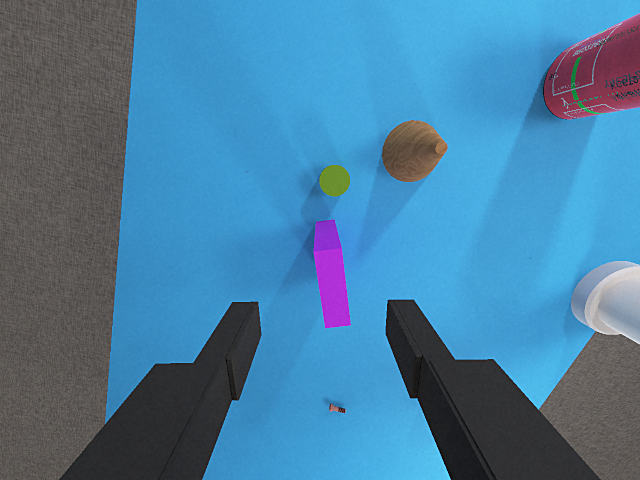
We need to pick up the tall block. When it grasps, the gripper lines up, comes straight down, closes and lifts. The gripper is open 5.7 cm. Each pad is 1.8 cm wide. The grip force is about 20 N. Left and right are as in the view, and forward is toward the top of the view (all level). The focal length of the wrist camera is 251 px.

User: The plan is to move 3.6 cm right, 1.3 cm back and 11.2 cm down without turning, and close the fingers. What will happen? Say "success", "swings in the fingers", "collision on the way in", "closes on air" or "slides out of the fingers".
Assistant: collision on the way in

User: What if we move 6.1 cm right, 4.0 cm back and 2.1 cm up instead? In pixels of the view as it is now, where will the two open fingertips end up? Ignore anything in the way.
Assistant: (400, 430) and (537, 428)

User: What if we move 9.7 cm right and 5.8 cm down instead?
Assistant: (424, 268) and (508, 266)
